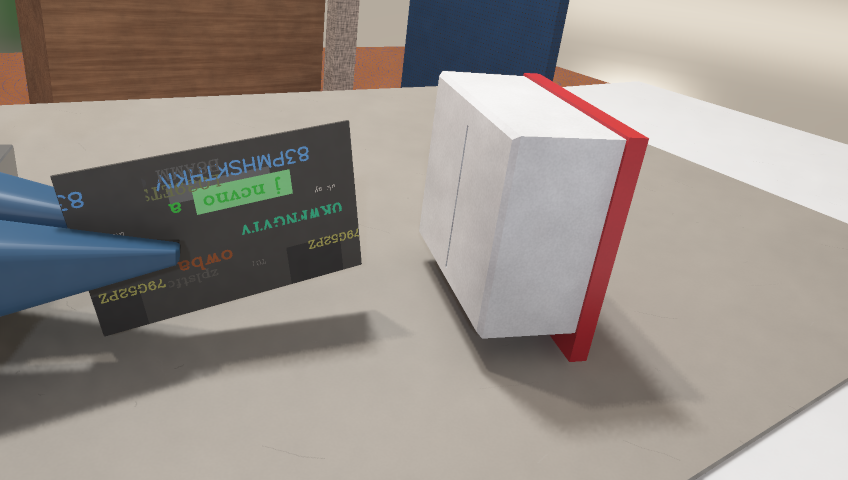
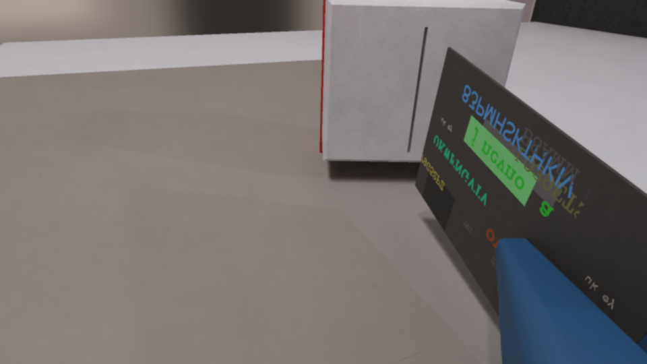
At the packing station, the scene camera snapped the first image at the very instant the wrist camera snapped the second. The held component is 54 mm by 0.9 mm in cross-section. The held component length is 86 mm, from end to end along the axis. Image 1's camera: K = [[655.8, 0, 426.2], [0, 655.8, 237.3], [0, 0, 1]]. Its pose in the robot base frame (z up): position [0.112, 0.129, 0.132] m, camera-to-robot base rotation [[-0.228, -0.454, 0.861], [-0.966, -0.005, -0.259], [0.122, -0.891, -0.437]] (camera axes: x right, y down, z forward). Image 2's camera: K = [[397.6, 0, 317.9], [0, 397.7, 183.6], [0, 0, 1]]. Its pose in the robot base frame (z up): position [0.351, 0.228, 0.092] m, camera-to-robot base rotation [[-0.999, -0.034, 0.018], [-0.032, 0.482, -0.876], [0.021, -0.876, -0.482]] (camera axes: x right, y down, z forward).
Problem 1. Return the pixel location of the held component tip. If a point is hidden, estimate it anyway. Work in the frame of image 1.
[355, 196]
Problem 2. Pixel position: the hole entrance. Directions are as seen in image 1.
[456, 200]
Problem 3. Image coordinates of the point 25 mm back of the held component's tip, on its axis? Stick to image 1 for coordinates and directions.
[283, 213]
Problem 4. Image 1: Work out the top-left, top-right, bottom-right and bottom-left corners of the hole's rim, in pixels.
[466, 127], [467, 129], [446, 265], [445, 264]
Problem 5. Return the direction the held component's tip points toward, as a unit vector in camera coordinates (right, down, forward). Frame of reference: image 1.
[0.89, -0.24, 0.38]
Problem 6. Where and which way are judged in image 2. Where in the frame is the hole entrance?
[416, 95]
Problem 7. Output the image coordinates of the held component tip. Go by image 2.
[430, 124]
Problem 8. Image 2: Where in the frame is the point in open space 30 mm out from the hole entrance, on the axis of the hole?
[435, 118]
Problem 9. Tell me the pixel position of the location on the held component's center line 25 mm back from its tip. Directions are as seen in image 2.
[465, 165]
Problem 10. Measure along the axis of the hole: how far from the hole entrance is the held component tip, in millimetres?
35 mm
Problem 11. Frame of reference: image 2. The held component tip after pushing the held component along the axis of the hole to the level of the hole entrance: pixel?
[409, 95]
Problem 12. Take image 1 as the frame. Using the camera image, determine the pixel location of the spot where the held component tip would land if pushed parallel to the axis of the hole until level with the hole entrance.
[453, 196]
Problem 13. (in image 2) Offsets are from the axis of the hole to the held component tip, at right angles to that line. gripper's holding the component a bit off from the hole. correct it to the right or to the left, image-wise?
to the right
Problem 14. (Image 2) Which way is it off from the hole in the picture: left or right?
Left
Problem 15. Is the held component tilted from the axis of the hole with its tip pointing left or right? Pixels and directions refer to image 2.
Left
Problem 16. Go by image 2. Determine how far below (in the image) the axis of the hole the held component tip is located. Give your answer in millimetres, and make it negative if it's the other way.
0
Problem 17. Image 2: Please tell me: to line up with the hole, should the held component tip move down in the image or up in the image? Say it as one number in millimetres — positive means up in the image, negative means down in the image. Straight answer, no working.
0
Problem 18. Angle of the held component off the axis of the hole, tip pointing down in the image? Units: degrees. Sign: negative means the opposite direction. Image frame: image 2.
-9
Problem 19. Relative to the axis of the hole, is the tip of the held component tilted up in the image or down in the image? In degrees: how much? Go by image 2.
9° up
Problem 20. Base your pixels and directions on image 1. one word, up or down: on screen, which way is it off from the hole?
up
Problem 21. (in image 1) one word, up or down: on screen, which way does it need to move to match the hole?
down
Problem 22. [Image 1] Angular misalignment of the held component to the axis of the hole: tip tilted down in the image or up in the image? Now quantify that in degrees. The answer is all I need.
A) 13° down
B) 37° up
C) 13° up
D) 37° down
C
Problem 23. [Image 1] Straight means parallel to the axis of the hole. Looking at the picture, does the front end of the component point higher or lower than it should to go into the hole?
higher
